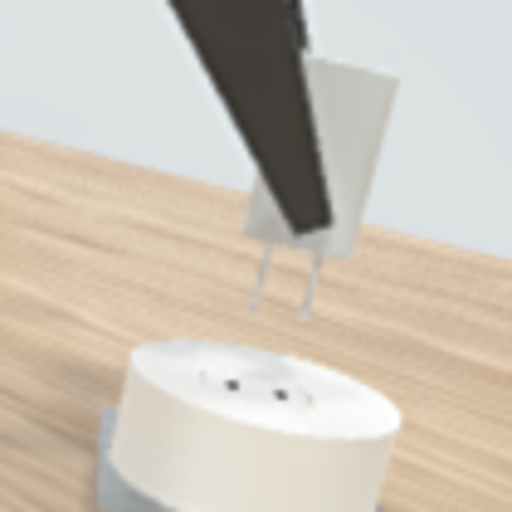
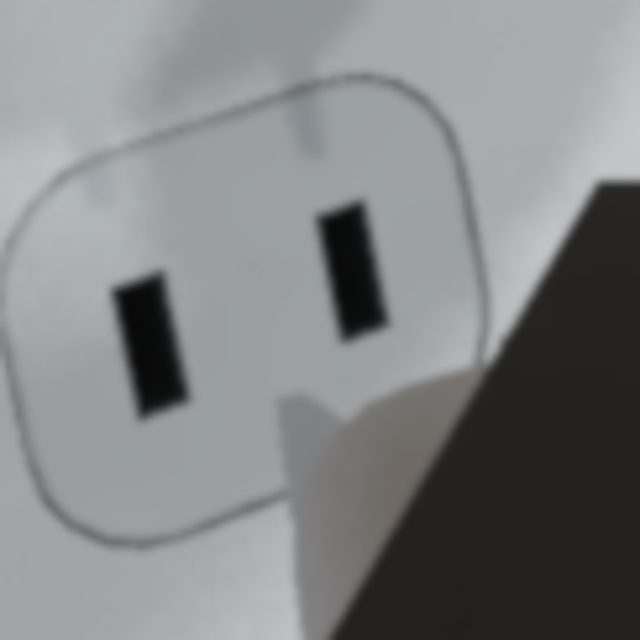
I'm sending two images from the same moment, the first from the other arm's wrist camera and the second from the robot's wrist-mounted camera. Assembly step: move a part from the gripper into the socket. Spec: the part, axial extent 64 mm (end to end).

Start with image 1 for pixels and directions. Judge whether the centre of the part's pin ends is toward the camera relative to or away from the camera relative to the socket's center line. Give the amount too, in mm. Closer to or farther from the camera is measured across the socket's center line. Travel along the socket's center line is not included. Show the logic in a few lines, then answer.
Image 1: tip at (277, 315), socket at (256, 389)
Image 2: tip at (405, 421), socket at (253, 308)
Let g be the gap along the axis, d the offset away from image 1's camera, and s the offset to the right in image 1
s ≈ 0.7 mm
In image 1 it looks 19.5 mm out along the axis: 0.96 g + 0.27 d = 19.5
In image 2 it looks 0.1 mm across the axis (down is positive): -0.74 d - 0.67 s = 0.1
Solving: g = 20.5 mm, d = -0.8 mm
Answer: Toward, 0.8 mm

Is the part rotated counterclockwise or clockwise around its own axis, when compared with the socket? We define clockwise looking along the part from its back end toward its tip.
Clockwise

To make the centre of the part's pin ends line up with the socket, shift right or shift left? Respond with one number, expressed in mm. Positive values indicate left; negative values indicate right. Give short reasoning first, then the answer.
Tip at (277, 315), socket at (256, 389)
Gap along the axis ≈ 20.4 mm
Pushed straight in, it lands at (258, 391)
Its miss has a component of 2.7 px right
Scale that way ≈ 3.94 px/mm
Offset = 2.7 / 3.94 = 0.7 mm
Answer: 0.7

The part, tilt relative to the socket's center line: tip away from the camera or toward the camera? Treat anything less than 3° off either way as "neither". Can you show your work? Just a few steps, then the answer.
If it were straight, the part would be seen about 78° from end-on
It's seen about 80° from end-on
Its back end leans 80 - 78 = 2° away from the camera, so its tip points toward the camera
Answer: neither

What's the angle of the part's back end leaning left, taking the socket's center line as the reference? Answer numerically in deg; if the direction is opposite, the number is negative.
-1

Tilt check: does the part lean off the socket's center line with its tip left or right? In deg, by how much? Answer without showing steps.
Left, 1°
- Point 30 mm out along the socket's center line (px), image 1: (284, 277)
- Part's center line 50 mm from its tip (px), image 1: (329, 117)
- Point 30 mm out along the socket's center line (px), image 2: (470, 464)
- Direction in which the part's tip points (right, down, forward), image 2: [-0.49, -0.02, 0.87]
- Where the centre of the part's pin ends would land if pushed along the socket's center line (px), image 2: (265, 319)

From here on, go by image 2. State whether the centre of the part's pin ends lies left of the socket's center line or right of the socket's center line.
Right
